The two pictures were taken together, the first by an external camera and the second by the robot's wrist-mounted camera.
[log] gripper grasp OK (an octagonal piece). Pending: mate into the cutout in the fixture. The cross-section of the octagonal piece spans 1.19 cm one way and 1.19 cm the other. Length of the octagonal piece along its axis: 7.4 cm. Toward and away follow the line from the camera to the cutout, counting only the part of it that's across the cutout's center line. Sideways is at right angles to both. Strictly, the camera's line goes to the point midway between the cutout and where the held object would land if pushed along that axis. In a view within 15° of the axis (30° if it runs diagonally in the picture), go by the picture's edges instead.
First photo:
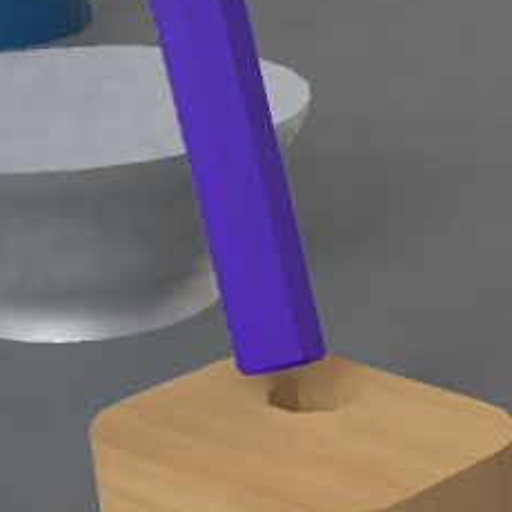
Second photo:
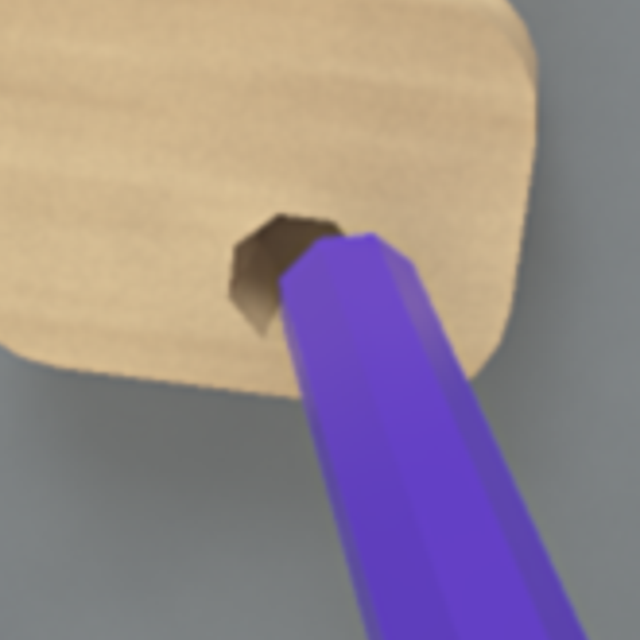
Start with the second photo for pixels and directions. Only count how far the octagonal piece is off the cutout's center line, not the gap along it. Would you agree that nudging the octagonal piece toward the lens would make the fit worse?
Yes

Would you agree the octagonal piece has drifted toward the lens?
Yes

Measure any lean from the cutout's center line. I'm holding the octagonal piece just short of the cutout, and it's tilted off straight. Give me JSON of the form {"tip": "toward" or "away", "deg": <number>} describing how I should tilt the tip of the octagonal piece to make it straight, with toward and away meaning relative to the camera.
{"tip": "away", "deg": 2}

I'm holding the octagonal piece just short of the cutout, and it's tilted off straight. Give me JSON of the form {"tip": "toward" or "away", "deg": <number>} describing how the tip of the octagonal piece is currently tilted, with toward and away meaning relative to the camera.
{"tip": "toward", "deg": 2}

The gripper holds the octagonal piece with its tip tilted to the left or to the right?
The tip is tilted to the left.

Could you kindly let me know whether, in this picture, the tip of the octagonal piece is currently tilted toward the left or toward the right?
The tip is tilted toward the left.

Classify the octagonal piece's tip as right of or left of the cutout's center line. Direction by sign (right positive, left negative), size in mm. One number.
4.4

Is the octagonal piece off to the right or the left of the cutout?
It's off to the right.

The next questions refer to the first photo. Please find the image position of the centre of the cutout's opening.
[314, 394]

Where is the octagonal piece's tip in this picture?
[283, 367]

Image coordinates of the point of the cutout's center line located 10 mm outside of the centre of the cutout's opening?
[308, 325]

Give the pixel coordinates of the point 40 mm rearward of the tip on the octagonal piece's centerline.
[214, 76]

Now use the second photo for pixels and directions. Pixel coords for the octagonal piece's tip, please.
[346, 290]

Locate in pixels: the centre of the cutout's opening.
[298, 280]

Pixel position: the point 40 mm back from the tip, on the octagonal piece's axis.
[456, 592]

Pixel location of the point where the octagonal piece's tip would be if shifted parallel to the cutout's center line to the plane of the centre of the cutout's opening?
[351, 277]

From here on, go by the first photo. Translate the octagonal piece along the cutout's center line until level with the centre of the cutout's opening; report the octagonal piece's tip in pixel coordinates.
[285, 388]
